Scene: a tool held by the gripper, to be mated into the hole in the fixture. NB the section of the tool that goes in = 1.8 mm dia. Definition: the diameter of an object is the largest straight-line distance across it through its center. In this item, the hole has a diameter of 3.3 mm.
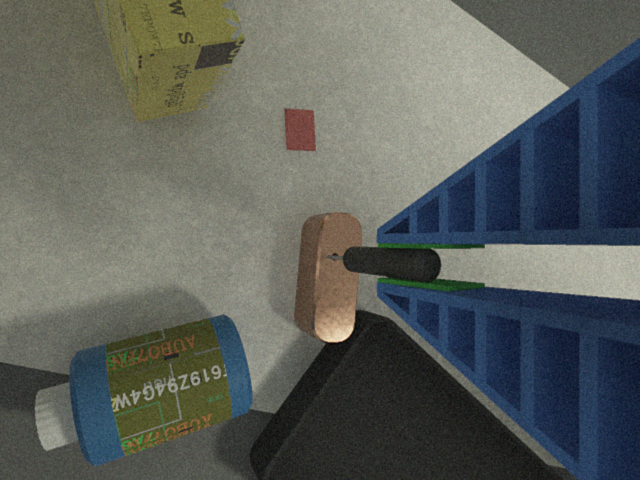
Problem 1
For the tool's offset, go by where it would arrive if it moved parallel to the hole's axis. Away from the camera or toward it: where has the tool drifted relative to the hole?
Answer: Toward it
